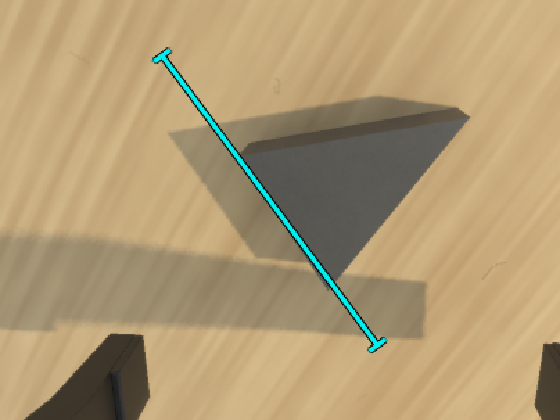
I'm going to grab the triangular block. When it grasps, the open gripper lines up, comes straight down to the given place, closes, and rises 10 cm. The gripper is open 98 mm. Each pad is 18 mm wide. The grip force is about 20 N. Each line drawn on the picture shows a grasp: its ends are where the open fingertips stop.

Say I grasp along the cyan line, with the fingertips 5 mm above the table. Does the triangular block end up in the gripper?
Yes.
